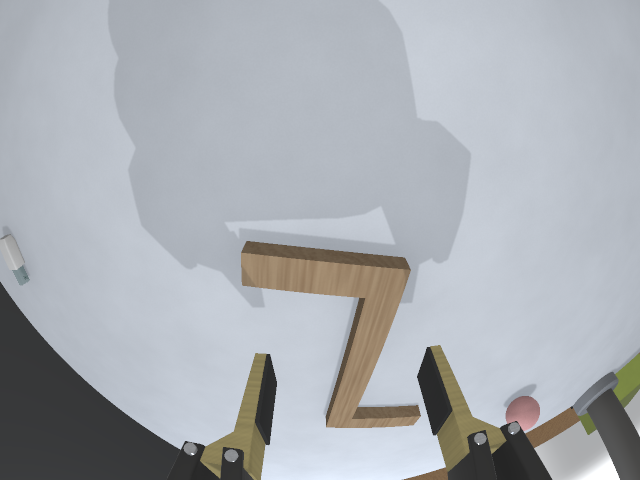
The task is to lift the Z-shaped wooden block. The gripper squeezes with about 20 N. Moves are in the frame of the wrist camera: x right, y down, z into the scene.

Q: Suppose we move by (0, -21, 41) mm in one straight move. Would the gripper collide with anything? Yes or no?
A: Yes

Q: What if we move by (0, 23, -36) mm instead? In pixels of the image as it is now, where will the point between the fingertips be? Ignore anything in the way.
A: (355, 458)
